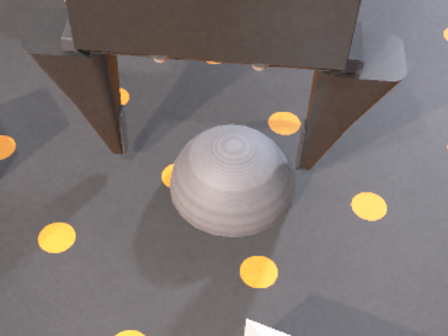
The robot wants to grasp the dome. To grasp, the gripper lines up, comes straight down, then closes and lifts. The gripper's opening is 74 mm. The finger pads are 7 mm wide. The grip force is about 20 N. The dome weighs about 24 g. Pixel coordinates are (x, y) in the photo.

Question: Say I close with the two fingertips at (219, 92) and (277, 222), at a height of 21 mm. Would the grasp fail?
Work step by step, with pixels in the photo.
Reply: Way in: clear.
The fingers overlap it by 6 mm from their tips.
They meet a corner or a slope.
That's too steep for friction to hold.
Answer: Yes
